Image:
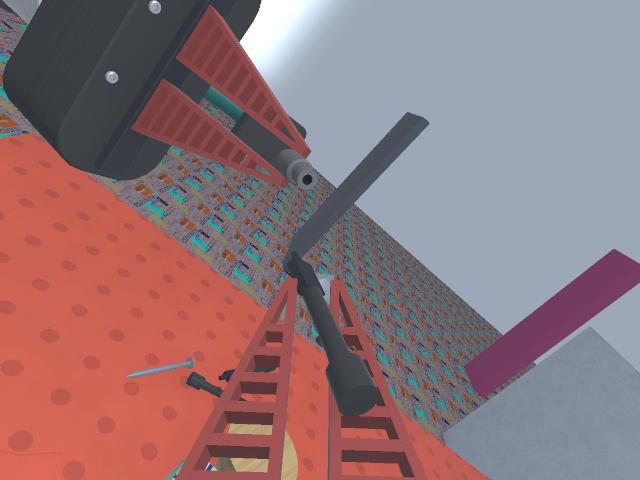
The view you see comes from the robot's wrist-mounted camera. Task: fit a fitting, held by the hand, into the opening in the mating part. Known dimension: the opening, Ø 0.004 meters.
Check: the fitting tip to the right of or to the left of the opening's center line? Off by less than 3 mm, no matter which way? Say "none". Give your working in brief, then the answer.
Tip at (294, 255), opening at (307, 179)
Gap along the axis ≈ 13.3 mm
Pushed straight in, it lands at (283, 238)
Its miss has a component of 26.1 px to the left
Scale that way ≈ 2.56 px/mm
Offset = 26.1 / 2.56 = 10.2 mm
Final answer: Left
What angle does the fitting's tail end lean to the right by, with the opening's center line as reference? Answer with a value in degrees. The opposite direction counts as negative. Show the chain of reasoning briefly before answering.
Tip at (294, 255)
50 mm back along its center line: (337, 353)
If it were straight, that would be at (356, 348)
The difference has a component of 18.7 px to the left
At about 3.74 px/mm, that's 18.7 / 3.74 = 5.0 mm
Its tail end leans asin(5.0 / 50) = 6° that way, so its tip points to the right
Final answer: -6
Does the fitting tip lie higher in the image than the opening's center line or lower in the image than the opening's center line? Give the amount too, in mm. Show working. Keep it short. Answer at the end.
Tip at (294, 255), opening at (307, 179)
Gap along the axis ≈ 13.3 mm
Pushed straight in, it lands at (283, 238)
Its miss has a component of 54.6 px toward the bottom of the picture
Scale that way ≈ 2.42 px/mm
Offset = 54.6 / 2.42 = 22.6 mm
Final answer: Lower, 22.6 mm
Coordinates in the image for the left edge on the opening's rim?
(302, 180)
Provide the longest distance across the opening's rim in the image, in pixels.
11 px
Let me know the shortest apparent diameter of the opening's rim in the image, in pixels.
10 px
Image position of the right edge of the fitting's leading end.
(299, 254)
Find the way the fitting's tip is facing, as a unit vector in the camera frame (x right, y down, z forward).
[-0.28, -0.46, 0.84]
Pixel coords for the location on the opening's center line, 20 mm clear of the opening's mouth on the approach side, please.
(328, 199)
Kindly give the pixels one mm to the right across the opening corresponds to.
2.6
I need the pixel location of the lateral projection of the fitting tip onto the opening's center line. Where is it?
(320, 192)
